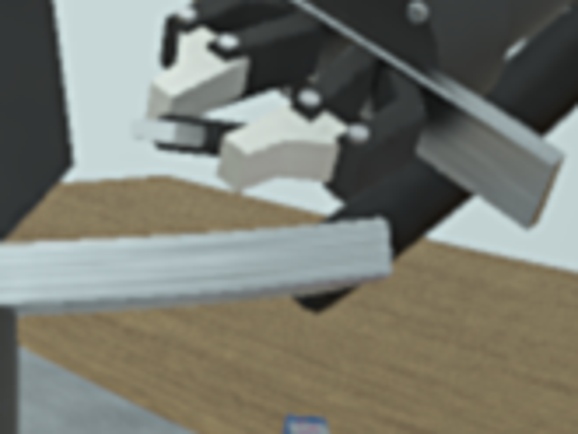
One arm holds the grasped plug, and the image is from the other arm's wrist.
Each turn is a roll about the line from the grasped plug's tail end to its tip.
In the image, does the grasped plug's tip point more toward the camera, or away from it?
Toward
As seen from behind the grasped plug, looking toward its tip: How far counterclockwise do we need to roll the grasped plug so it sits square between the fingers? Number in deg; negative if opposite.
26
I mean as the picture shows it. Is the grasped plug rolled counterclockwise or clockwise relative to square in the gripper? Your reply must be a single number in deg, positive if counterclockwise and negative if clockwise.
26
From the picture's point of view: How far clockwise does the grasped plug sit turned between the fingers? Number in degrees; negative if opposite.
-26
